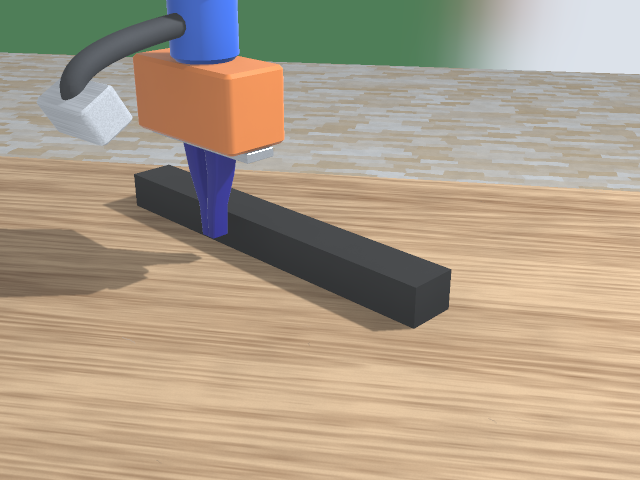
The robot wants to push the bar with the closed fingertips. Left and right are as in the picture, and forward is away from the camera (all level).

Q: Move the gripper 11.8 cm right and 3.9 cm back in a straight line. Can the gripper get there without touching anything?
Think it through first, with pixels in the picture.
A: Path of the gripper's tip: (215, 233) to (399, 258)
Height above the table: 1.8 cm to 1.8 cm
After 2.7 cm, a finger hits the bar at (258, 235).
Answer: No
